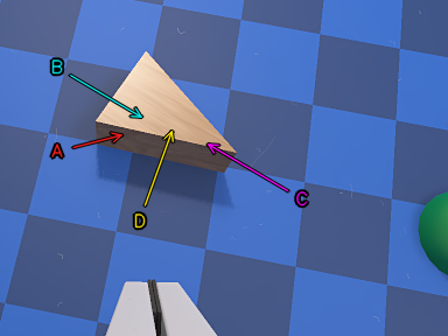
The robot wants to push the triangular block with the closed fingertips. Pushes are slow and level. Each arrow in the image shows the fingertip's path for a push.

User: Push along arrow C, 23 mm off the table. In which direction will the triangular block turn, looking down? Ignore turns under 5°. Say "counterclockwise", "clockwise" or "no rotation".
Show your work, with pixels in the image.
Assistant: The push goes from (288, 191) to (208, 144).
In the image, it goes mostly left.
The center of mass is at (156, 120). Projected to the push's height, it's at (157, 115).
The push's line passes through the center of mass.
Pushing left, through the center of mass, slides it with almost no turn.
Answer: no rotation
